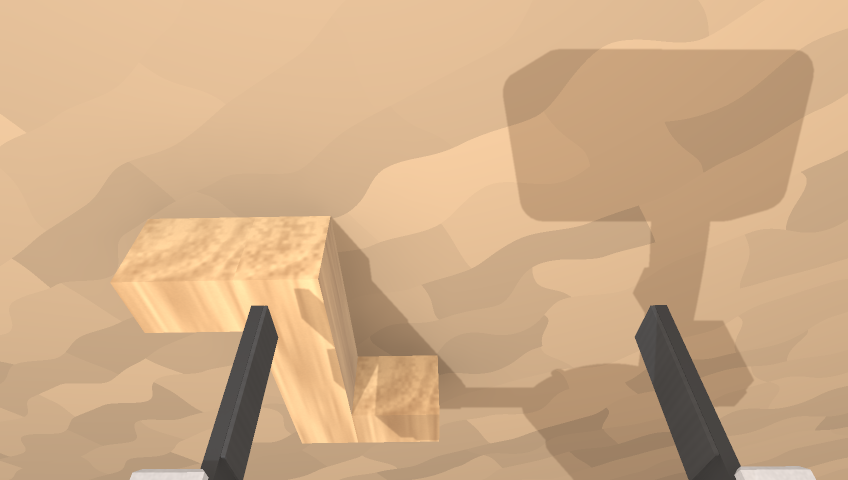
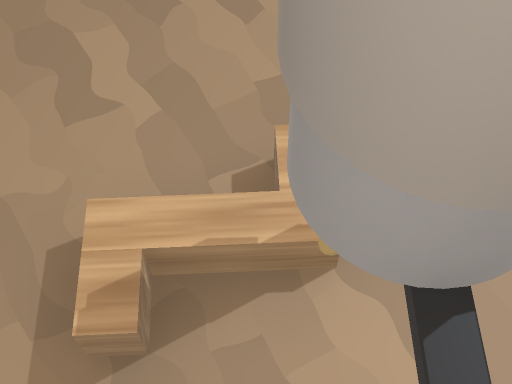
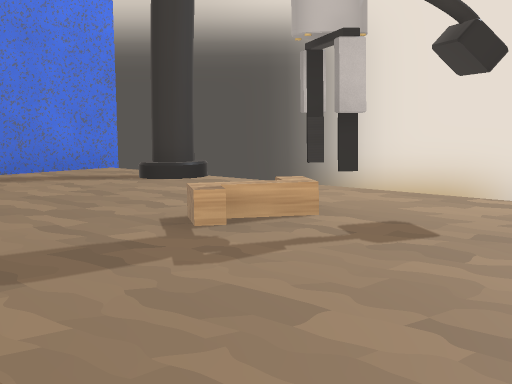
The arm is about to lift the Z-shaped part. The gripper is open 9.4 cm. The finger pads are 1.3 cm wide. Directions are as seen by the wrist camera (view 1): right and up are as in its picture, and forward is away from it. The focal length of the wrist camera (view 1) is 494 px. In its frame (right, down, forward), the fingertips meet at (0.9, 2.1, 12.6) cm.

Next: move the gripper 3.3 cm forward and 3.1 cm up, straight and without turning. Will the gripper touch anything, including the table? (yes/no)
yes
